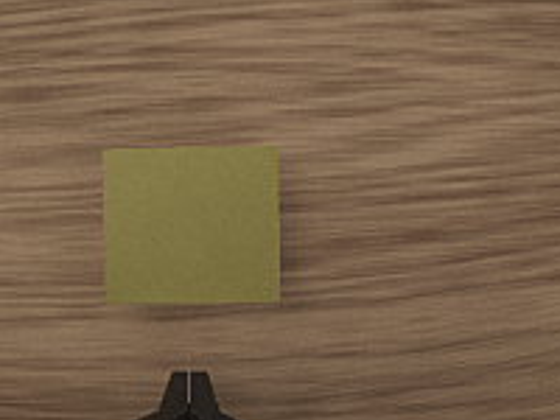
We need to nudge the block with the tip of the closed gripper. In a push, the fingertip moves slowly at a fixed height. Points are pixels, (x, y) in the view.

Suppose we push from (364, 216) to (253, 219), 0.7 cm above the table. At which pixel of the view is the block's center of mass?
(191, 221)

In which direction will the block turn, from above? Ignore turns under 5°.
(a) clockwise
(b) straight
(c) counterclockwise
b
